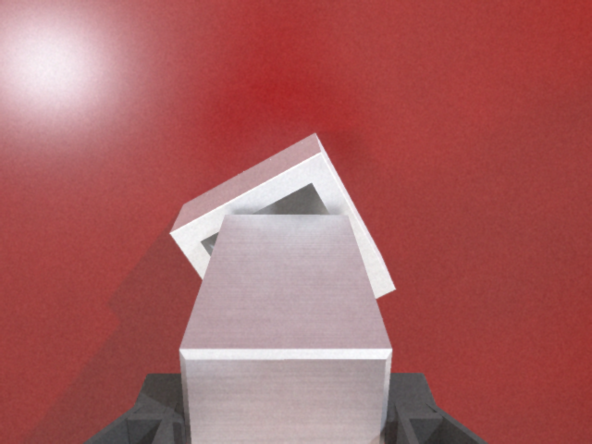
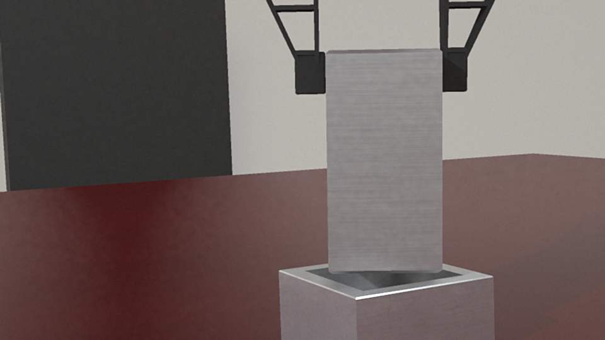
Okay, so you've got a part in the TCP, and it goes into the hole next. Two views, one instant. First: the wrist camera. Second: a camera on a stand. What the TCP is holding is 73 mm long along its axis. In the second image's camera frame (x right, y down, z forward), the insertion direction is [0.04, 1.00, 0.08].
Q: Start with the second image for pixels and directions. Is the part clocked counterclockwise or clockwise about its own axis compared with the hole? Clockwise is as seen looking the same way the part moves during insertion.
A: clockwise
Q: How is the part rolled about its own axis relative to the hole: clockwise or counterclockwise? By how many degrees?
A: 29° clockwise
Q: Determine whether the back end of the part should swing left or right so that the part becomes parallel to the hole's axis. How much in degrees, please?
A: 1° left
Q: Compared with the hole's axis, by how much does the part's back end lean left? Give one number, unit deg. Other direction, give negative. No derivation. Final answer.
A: -1
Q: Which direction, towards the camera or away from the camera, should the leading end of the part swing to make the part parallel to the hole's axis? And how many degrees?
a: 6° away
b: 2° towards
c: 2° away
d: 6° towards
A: b
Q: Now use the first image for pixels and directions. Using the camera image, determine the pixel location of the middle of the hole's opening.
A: [286, 262]
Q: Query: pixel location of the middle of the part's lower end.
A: [286, 268]
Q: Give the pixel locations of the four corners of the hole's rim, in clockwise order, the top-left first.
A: [200, 241], [311, 182], [368, 283], [263, 334]
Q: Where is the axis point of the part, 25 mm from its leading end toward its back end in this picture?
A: [286, 308]
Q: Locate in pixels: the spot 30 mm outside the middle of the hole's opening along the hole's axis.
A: [288, 312]
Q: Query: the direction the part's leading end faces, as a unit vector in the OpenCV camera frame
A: [-0.02, -0.35, 0.94]
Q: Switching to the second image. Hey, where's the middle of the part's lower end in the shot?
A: [381, 261]
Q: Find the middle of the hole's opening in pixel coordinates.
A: [382, 272]
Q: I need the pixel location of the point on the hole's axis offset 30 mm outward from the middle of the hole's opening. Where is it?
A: [379, 187]
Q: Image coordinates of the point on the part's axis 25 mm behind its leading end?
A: [381, 190]
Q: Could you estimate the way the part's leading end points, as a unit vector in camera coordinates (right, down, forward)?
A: [0.02, 0.99, 0.12]
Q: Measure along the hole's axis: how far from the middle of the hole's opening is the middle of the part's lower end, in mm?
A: 4.0 mm
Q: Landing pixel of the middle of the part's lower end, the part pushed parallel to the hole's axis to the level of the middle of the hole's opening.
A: [382, 272]
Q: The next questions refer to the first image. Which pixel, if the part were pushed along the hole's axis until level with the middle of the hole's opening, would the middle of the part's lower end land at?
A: [286, 263]
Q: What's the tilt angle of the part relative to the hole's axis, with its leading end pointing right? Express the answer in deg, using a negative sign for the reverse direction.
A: 1
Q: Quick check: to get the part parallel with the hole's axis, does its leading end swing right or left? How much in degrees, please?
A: 1° left
